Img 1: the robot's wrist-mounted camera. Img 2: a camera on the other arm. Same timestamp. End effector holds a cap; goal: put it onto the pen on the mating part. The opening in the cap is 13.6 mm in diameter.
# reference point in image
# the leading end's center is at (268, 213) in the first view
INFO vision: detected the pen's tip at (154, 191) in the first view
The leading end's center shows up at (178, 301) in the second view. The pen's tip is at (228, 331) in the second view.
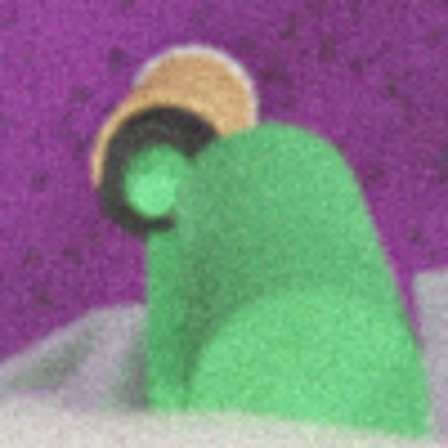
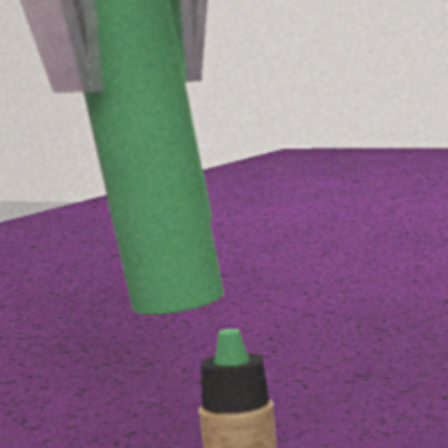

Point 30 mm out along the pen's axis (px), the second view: (211, 160)
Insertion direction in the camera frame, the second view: [0.04, 0.95, 0.32]
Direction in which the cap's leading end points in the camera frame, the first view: [-0.08, -0.13, 0.99]
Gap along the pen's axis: 7.5 mm
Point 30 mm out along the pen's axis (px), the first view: (125, 254)
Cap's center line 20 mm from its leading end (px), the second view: (153, 184)
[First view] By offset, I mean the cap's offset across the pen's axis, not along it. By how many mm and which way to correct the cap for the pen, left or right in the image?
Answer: 10.2 mm left
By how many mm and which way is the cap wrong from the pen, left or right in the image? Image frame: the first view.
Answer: 10.2 mm right
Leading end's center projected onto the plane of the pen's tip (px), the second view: (183, 344)
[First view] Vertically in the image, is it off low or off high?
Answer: Low
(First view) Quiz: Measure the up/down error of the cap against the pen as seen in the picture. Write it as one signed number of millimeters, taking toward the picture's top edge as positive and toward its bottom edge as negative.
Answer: -0.6 mm
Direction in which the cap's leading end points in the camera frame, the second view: [0.13, 0.93, 0.35]
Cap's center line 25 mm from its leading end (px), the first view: (284, 286)
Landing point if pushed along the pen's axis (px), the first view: (271, 198)
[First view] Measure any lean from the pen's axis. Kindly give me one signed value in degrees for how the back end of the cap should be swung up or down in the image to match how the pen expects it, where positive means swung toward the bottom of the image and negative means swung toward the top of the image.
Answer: -3°
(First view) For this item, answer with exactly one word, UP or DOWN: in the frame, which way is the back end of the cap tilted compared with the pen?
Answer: DOWN
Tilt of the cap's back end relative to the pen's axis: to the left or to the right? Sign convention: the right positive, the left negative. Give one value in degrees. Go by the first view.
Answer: +4
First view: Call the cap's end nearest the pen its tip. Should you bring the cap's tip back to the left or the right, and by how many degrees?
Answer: The right, 4°
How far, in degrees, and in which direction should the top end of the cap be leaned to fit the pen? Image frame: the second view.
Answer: 5° to the right
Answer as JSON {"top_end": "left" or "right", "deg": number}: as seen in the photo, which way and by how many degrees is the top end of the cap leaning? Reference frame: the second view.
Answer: {"top_end": "left", "deg": 5}
